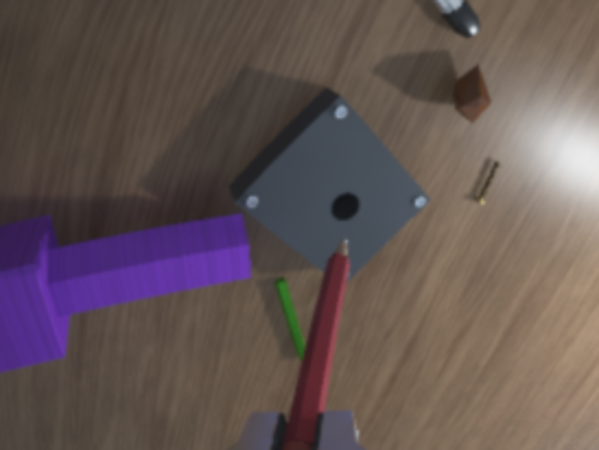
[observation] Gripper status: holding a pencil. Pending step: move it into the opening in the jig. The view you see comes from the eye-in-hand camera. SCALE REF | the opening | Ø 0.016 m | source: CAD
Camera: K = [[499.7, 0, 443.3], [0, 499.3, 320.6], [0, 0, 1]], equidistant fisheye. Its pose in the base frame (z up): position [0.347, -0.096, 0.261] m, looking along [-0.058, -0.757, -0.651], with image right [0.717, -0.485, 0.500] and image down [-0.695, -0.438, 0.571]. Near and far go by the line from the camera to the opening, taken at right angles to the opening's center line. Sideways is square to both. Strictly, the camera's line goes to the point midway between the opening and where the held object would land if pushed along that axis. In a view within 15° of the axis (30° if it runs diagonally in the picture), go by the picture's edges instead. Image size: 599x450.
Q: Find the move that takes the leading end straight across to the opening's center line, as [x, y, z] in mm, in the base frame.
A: [10.1, -1.4, 0.0]
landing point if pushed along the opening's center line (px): (329, 219)
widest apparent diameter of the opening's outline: 31 px
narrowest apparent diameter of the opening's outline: 26 px
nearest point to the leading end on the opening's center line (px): (361, 224)
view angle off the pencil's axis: 28.1°
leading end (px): (344, 238)

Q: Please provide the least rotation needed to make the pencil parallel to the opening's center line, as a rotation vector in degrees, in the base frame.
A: [19, 19, 0]

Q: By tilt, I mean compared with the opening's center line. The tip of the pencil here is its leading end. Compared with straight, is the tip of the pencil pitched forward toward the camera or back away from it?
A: The tip is pitched back away from the camera.

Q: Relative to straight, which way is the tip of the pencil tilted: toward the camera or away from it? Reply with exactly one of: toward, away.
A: away

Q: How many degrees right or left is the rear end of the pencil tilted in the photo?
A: 21.0° left.

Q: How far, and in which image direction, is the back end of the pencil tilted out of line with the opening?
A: 21.0° to the left

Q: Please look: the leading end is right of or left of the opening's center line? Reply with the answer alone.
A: left

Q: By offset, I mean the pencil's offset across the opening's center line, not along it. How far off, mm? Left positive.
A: 10 mm
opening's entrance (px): (345, 207)
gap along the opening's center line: 22 mm
